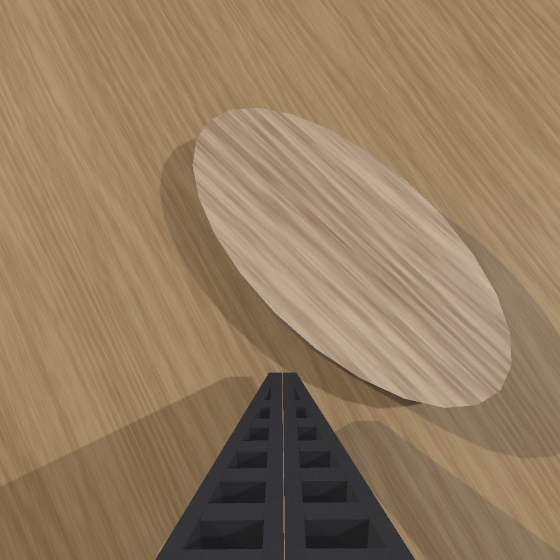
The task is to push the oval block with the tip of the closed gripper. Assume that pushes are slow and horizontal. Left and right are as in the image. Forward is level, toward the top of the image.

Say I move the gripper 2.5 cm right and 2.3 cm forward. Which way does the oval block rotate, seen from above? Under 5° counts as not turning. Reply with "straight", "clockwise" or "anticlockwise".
anticlockwise
